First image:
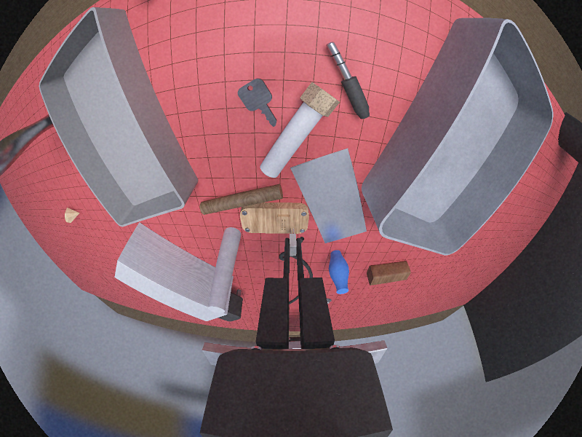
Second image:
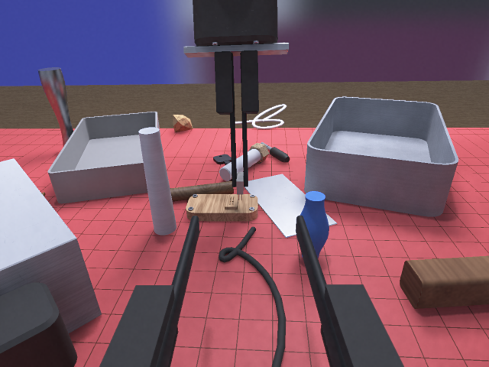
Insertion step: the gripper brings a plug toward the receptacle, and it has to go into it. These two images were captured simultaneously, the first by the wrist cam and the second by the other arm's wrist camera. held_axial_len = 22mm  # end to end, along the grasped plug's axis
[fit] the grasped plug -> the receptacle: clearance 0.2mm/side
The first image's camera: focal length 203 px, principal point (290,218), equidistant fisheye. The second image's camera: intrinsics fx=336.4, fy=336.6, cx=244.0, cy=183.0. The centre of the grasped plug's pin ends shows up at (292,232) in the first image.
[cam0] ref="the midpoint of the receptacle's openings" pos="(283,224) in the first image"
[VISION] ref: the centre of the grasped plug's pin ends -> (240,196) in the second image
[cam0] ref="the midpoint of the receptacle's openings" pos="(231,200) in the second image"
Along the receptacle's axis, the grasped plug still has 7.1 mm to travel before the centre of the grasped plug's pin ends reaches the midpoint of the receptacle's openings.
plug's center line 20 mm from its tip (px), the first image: (293,249)
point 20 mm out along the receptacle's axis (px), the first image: (283,240)
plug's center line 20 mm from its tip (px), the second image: (240,178)
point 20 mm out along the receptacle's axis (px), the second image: (230,182)
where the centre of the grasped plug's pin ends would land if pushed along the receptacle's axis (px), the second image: (240,202)
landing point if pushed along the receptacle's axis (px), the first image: (292,227)
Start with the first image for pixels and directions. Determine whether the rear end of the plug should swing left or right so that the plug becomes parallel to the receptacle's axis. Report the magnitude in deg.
left, 1°
